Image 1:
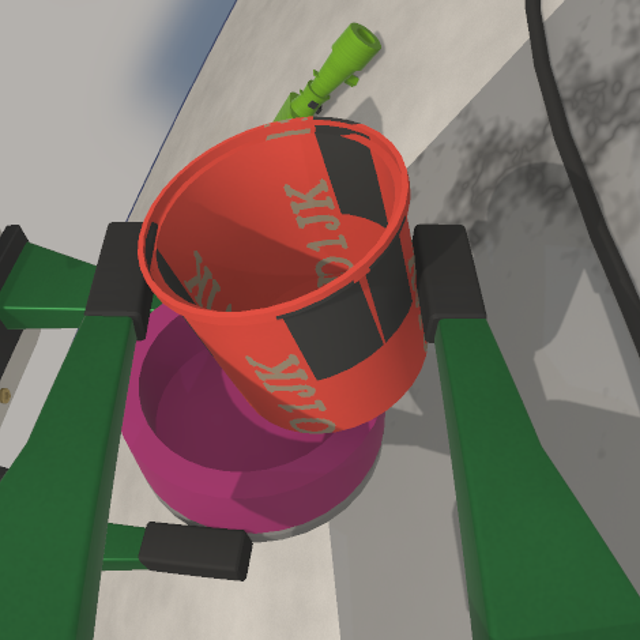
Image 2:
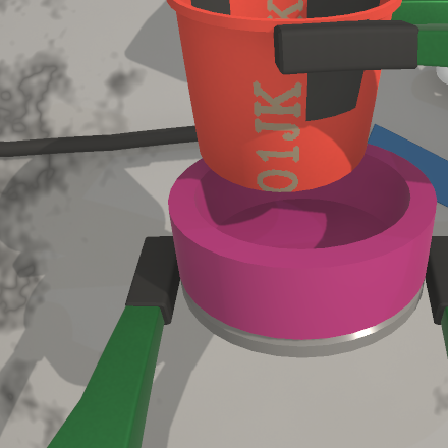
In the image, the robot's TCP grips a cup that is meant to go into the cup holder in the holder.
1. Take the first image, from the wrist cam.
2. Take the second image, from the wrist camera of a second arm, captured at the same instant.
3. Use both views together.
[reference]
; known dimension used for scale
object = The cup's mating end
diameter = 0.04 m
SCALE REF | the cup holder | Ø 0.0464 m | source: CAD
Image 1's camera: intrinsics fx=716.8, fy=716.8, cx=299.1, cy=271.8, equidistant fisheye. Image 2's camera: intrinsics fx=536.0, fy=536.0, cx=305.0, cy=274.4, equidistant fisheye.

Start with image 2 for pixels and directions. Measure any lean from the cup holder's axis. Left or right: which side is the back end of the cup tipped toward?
Right

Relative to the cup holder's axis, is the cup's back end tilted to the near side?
Yes

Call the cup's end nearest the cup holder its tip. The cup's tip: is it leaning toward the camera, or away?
away

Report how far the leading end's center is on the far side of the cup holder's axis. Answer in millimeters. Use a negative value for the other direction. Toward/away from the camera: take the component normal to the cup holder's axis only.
17

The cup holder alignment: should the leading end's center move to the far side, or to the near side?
Near side

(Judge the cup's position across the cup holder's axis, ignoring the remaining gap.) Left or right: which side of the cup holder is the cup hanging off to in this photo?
left
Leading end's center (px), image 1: (330, 347)
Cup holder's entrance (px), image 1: (247, 372)
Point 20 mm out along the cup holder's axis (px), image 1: (234, 310)
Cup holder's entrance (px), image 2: (302, 187)
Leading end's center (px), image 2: (282, 136)
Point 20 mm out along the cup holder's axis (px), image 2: (302, 99)
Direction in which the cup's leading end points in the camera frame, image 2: [-0.03, 0.63, 0.77]
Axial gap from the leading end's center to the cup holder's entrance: 5 mm
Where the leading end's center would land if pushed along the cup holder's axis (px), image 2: (282, 153)
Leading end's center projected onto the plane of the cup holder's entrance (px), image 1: (331, 360)
